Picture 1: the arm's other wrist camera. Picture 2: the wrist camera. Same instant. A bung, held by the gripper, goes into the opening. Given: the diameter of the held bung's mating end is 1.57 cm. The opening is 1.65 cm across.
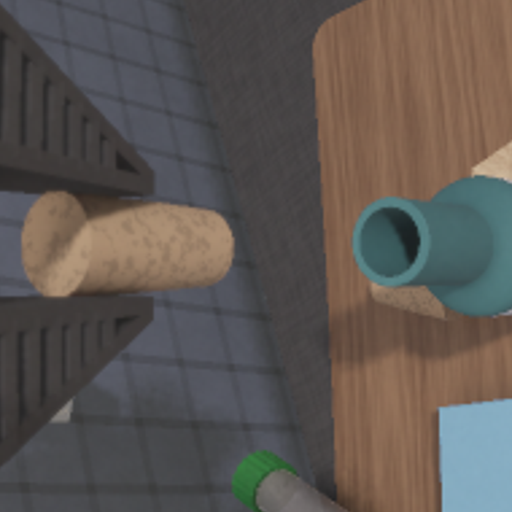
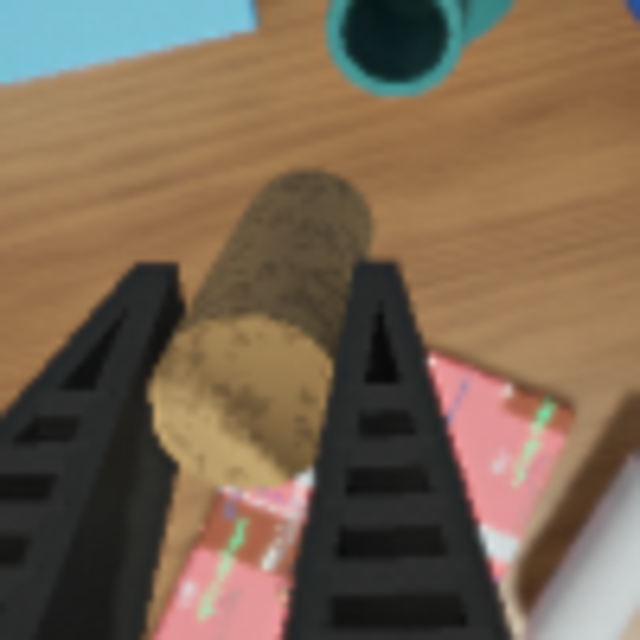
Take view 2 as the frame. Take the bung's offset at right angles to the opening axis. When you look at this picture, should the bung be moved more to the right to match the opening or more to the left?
right
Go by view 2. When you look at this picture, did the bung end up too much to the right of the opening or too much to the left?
left
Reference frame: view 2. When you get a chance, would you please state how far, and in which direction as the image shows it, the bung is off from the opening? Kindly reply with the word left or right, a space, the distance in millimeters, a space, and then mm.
left 2.1 mm
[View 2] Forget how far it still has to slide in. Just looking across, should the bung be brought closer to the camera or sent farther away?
closer
